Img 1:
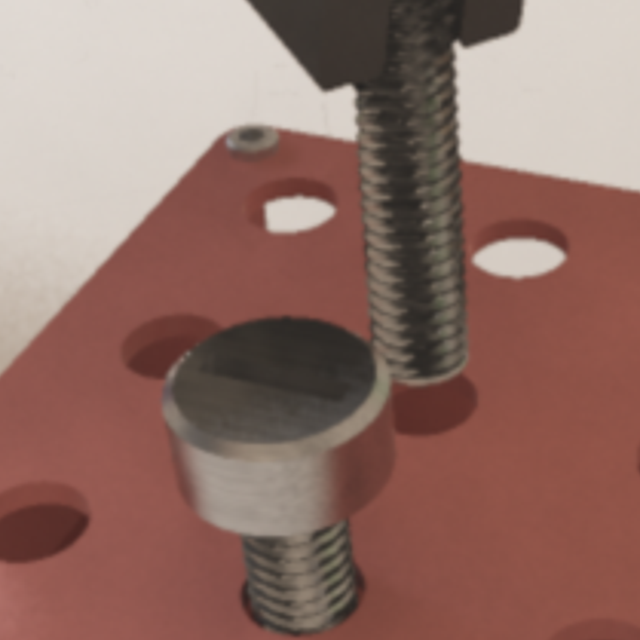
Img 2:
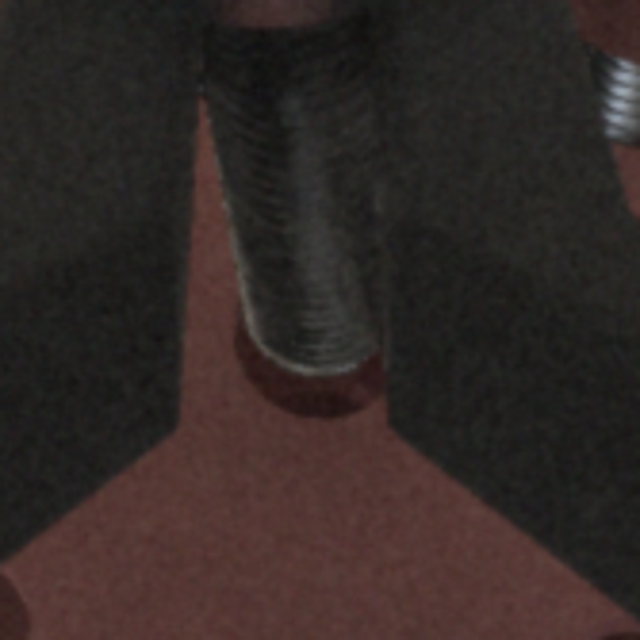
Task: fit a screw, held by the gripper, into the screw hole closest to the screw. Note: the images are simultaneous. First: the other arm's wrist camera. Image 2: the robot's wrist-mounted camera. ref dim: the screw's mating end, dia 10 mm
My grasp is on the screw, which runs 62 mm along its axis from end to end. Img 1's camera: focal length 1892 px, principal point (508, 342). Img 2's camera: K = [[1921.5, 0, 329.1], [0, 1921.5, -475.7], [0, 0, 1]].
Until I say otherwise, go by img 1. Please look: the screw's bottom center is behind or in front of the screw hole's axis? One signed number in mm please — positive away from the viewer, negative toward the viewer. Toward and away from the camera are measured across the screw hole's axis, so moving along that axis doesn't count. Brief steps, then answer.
Img 1: bottom at (420, 362), screw hole at (422, 400)
Img 2: bottom at (320, 297), screw hole at (322, 327)
Let g be the gap along the axis, d the offset away from img 1's camera, and s the offset to the right in img 1
s ≈ 0.1 mm
In img 1 it looks 3.8 mm out along the axis: 0.77 g + 0.63 d = 3.8
In img 2 it looks 1.7 mm out along the axis: 0.41 g - 0.83 d + 0.37 s = 1.7
Solving: g = 4.7 mm, d = 0.3 mm
Answer: 0.3
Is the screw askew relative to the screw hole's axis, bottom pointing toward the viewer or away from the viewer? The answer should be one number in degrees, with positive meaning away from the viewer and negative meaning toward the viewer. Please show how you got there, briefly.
If it were straight, the screw would be seen about 52° from end-on
It's seen about 57° from end-on
Its top leans 57 - 52 = 5° away from the viewer, so its bottom points toward the viewer
Answer: -5
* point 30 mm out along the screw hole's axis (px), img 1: (404, 149)
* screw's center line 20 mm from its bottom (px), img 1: (410, 185)
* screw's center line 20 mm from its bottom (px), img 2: (307, 157)
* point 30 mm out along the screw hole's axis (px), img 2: (332, 73)
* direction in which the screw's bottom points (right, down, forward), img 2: [0.03, 0.67, 0.74]
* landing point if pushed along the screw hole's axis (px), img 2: (319, 330)
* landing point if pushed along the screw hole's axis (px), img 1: (423, 398)
